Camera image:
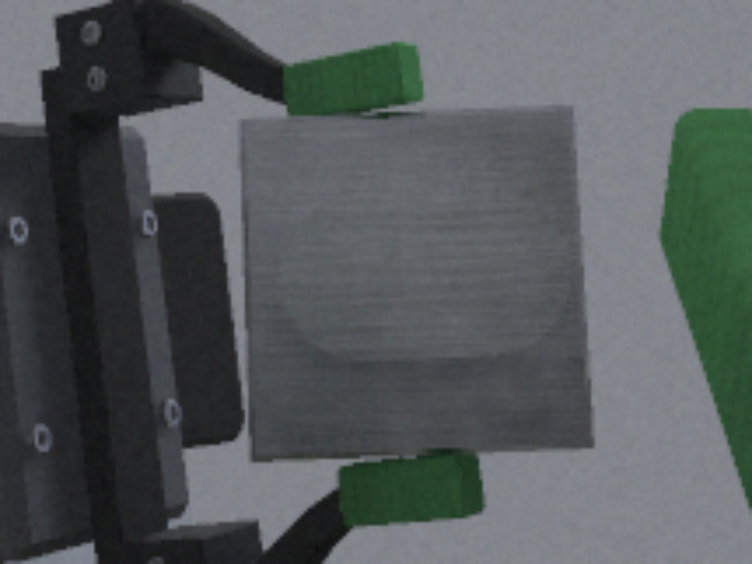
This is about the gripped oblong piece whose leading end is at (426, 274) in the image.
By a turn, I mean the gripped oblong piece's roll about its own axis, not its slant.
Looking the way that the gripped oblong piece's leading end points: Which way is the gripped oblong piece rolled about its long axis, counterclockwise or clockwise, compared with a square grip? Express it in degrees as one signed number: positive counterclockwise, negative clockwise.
+6
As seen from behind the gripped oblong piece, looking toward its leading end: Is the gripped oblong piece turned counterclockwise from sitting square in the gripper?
Yes
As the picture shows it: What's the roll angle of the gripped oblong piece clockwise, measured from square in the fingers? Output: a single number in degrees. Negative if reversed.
+6
